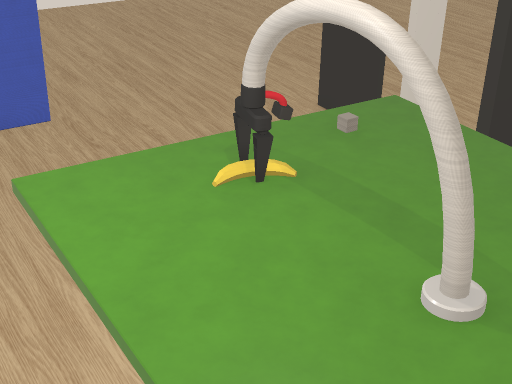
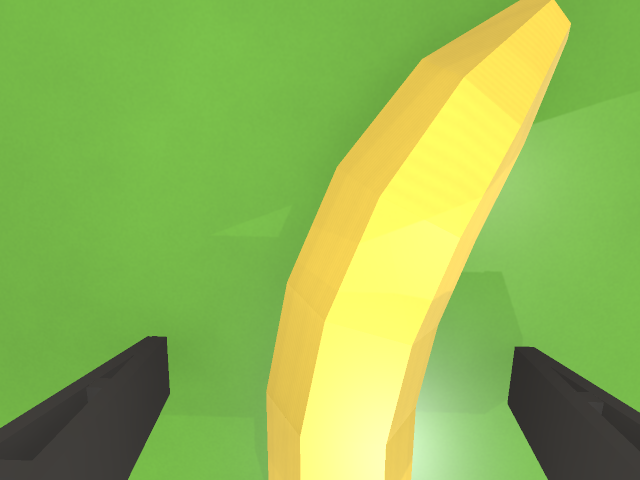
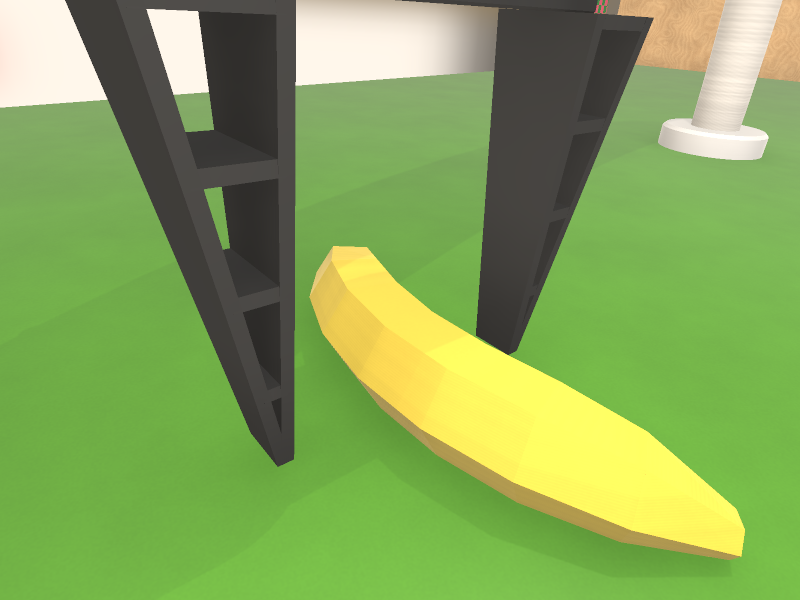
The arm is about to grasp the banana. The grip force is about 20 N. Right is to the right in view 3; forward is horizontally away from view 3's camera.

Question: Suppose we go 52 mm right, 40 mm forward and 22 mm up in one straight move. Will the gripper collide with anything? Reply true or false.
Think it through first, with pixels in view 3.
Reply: Path of the gripper's tip: (400, 386) to (555, 268)
Height above the table: 4 mm to 26 mm
After 27 mm, a finger hits the banana at (359, 376).
Answer: true
